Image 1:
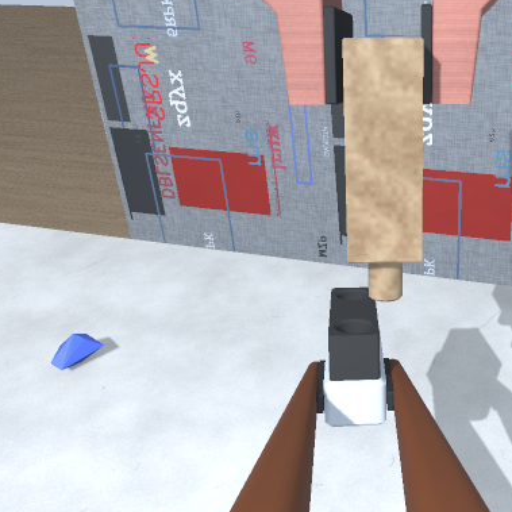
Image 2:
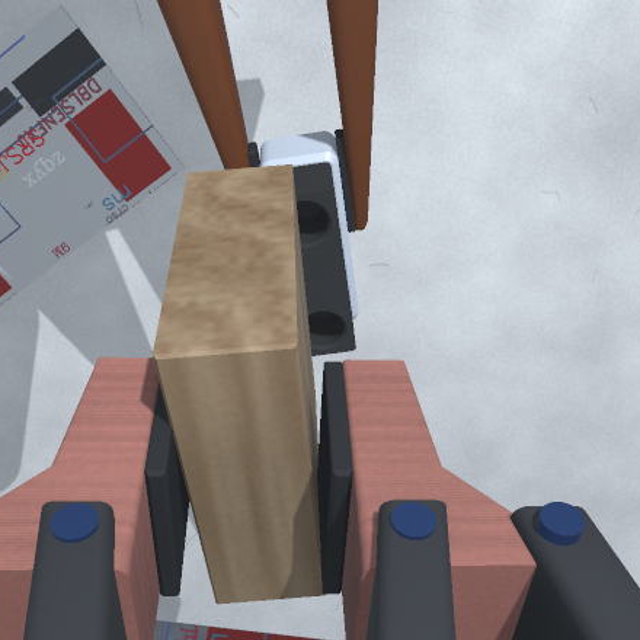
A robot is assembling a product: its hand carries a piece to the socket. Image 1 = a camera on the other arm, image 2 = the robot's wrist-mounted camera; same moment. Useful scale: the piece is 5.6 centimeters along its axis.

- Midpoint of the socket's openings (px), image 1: (353, 309)
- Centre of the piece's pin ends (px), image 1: (386, 280)
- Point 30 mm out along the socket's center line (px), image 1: (350, 198)
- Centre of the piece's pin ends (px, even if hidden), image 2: (259, 258)
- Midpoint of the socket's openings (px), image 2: (314, 280)
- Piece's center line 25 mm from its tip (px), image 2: (256, 344)
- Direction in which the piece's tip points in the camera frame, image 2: [-0.05, -0.64, 0.77]
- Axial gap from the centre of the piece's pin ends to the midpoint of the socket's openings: 12.1 mm
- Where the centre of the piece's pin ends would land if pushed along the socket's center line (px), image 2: (260, 224)
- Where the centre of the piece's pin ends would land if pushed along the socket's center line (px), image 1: (386, 326)
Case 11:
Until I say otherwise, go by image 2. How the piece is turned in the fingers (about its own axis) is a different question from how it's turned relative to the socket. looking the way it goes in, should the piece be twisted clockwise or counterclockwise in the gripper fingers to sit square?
clockwise
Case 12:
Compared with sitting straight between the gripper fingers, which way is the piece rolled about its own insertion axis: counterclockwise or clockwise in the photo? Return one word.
counterclockwise
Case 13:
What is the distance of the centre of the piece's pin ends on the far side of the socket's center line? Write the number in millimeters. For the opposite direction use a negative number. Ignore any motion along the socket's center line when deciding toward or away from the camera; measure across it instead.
-12.3
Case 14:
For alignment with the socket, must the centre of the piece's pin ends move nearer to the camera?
No
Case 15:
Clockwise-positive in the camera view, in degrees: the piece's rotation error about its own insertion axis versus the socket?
4°
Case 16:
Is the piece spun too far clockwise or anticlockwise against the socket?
clockwise
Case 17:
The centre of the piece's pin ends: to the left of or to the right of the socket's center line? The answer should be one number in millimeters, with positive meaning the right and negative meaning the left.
-10.1
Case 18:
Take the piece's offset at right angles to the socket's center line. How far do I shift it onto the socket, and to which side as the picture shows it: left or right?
10.1 mm to the right
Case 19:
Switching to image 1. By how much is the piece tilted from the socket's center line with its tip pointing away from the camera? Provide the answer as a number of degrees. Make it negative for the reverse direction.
0
